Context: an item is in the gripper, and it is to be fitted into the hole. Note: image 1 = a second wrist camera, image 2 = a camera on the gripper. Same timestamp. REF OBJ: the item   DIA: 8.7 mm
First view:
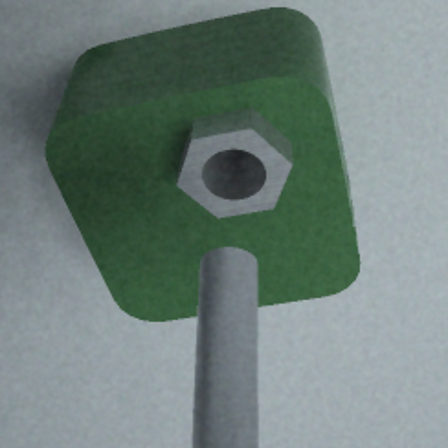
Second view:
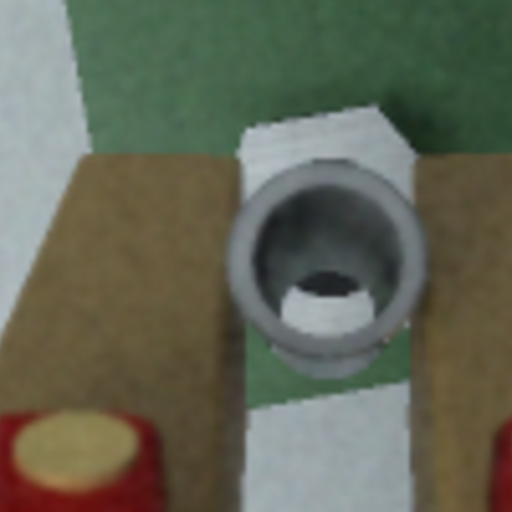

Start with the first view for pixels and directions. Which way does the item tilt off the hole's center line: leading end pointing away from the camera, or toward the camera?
Toward
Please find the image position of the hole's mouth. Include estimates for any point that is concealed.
(234, 175)
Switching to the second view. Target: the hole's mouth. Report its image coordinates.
(330, 227)
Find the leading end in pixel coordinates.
(327, 317)
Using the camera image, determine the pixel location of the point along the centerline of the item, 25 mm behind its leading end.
(327, 300)
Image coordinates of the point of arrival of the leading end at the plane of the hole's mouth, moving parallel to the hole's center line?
(329, 280)
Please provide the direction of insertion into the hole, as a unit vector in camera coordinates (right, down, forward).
[0.00, 0.08, 1.00]
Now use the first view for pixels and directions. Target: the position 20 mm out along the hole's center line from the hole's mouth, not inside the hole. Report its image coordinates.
(231, 251)
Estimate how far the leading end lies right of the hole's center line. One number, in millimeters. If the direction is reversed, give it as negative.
-0.3
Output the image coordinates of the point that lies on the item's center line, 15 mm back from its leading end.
(226, 350)
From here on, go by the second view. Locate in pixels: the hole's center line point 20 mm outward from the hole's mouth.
(329, 247)
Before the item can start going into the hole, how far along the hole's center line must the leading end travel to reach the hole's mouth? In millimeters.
27.7 mm
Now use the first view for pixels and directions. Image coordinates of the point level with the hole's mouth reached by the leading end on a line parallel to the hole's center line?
(233, 155)
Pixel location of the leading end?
(228, 265)
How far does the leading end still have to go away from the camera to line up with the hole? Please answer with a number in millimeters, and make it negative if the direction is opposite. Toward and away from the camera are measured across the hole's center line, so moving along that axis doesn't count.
+4.3
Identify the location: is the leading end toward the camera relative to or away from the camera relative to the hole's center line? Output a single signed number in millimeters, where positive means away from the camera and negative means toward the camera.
-4.3
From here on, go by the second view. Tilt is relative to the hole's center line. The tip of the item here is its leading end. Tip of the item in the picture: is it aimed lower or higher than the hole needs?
lower
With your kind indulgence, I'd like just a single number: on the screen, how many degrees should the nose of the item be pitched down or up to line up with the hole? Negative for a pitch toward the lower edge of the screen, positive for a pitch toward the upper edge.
+9°
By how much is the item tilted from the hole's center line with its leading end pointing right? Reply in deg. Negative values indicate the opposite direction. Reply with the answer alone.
0
